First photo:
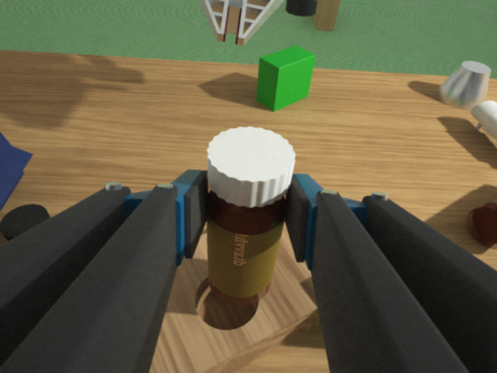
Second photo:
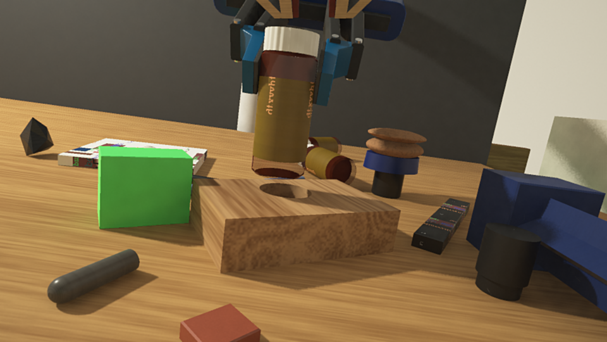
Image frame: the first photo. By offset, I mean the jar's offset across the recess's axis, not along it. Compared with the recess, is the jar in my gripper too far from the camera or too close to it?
It's too far from the camera.
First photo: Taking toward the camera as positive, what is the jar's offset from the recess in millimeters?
-5 mm
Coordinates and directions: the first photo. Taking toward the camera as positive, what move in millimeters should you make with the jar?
5 mm
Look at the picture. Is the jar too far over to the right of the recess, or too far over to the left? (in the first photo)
right
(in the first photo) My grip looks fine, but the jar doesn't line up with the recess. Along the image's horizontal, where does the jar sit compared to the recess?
To the right of it.
